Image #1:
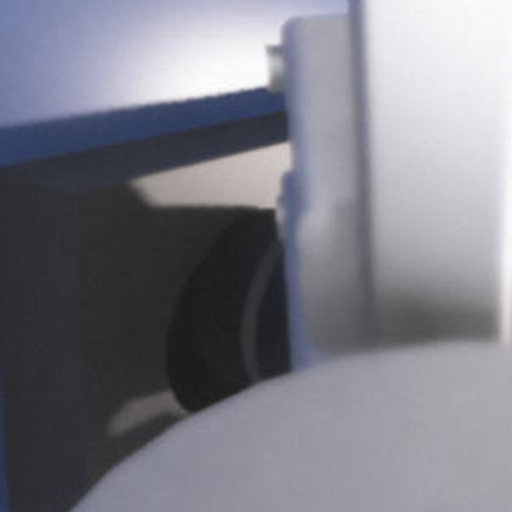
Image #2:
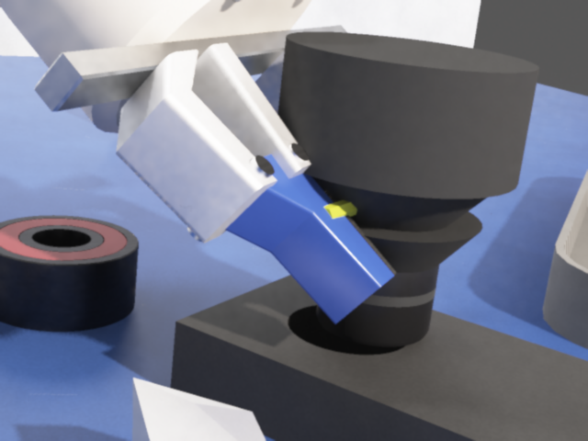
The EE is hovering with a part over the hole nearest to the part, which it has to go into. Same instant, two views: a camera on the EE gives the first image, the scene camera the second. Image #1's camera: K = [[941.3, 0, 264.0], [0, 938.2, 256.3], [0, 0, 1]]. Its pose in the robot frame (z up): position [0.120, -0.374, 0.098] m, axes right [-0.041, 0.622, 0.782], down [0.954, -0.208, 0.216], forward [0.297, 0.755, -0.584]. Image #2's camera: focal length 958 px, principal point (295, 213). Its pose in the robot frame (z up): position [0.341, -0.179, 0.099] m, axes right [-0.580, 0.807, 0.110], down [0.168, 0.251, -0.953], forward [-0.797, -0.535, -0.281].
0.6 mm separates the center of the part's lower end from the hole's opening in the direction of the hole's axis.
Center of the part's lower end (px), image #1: (248, 291)
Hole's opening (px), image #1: (231, 328)
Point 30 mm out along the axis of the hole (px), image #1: (413, 390)
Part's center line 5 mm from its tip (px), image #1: (275, 300)
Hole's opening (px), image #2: (348, 328)
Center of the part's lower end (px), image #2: (371, 323)
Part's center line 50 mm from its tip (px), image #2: (403, 102)
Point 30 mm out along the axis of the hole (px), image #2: (366, 197)
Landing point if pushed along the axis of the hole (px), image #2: (371, 326)
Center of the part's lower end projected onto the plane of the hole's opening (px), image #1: (245, 290)

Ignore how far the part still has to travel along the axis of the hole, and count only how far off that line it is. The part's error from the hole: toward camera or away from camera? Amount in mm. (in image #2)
Away from camera, 3.1 mm.
